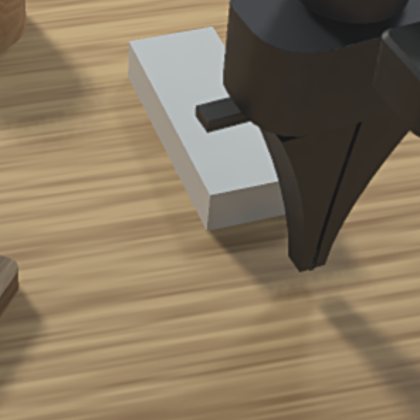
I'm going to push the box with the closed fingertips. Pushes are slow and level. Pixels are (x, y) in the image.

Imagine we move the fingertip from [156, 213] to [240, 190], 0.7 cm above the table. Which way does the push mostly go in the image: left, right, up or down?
right

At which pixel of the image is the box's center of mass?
[209, 122]

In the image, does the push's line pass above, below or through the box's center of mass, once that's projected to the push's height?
Below it

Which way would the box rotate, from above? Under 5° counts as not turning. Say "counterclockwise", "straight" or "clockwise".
counterclockwise
